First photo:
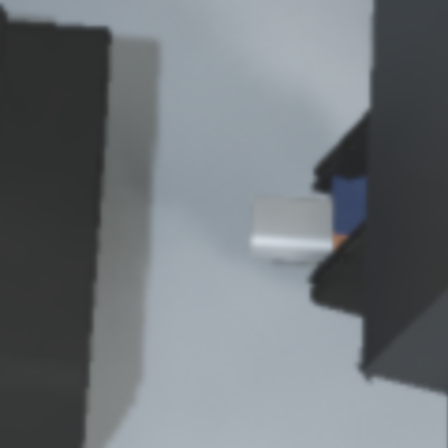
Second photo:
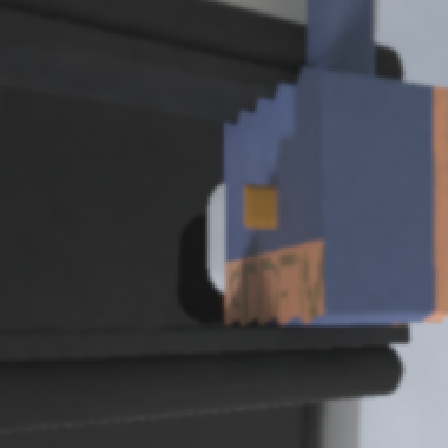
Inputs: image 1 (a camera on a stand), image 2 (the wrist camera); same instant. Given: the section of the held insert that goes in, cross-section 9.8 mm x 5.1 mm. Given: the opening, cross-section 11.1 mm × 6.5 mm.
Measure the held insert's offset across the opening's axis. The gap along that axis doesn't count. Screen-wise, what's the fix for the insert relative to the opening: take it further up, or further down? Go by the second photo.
Take it further down on the screen.

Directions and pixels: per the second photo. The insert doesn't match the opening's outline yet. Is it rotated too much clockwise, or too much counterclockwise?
It's rotated too much counterclockwise.

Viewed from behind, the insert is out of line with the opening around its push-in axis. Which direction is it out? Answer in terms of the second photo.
Counterclockwise

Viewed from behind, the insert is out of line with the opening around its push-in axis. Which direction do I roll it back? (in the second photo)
Clockwise

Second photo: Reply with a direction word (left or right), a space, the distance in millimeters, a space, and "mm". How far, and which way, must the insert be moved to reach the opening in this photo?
right 2.3 mm
